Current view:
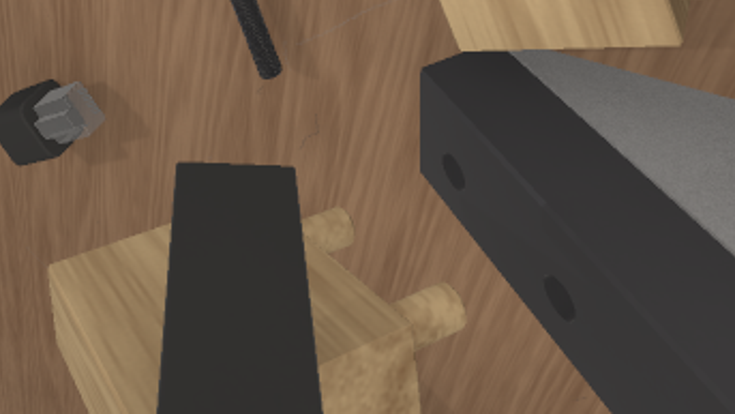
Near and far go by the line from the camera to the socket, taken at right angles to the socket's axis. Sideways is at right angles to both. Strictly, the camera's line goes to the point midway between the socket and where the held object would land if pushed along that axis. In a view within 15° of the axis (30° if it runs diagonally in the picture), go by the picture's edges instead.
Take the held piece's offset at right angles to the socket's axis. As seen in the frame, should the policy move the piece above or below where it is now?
Below
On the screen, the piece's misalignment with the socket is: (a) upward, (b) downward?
(a) upward
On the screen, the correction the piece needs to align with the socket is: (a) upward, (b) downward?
(b) downward
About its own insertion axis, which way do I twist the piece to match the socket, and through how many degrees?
Clockwise, through 21 degrees.
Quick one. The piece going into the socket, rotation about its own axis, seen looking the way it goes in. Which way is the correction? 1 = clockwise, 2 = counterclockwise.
1
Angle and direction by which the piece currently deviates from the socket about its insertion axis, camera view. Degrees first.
21° counterclockwise
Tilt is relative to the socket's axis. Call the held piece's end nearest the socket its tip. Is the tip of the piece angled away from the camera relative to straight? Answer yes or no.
yes
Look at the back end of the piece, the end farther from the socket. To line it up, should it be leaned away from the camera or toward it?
Away
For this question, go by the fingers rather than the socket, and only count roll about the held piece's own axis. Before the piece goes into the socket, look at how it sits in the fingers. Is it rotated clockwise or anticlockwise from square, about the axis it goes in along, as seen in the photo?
It's rotated anticlockwise from square.
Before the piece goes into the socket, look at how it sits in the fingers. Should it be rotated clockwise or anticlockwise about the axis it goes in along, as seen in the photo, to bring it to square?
It should be rotated clockwise.
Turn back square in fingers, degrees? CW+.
+21°
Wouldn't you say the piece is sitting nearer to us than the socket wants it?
Yes
